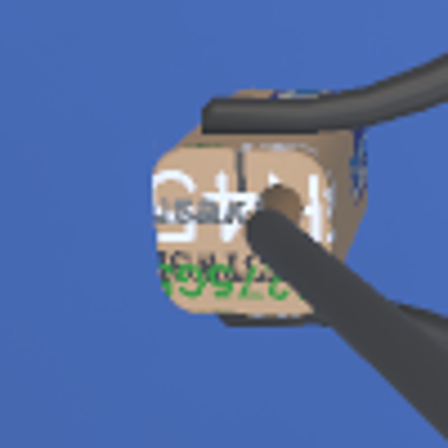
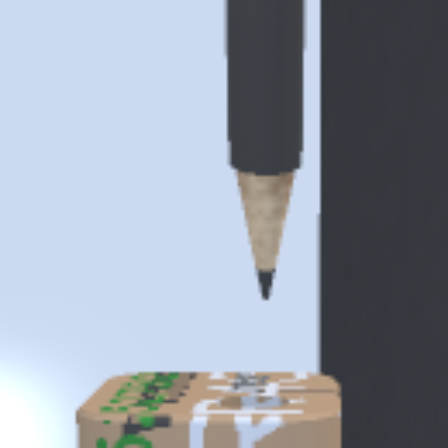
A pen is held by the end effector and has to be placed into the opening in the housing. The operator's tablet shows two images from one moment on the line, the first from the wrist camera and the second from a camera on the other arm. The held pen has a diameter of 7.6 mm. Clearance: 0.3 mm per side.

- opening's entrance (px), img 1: (279, 208)
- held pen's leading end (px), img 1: (247, 213)
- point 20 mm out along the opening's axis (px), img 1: (262, 235)
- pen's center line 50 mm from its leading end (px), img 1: (324, 283)
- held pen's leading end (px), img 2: (265, 298)
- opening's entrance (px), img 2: (252, 401)
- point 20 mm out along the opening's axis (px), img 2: (250, 215)
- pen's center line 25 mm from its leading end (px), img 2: (265, 67)
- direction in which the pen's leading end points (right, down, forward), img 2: [-0.02, 0.80, 0.60]
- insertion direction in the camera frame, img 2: [0.00, 0.96, 0.27]
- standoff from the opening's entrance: 11.0 mm
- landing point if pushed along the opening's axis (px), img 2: (266, 396)
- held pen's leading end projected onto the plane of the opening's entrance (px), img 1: (257, 199)
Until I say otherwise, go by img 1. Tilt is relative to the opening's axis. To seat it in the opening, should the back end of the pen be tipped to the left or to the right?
left
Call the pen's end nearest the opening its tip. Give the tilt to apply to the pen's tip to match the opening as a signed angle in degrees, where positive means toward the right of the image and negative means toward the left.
+21°
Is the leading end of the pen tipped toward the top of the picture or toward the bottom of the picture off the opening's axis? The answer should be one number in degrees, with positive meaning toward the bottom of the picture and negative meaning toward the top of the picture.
1
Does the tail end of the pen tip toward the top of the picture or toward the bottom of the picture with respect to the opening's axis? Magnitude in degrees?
up, 1 deg
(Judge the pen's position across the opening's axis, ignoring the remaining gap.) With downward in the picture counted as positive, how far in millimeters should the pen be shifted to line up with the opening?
+1.5 mm
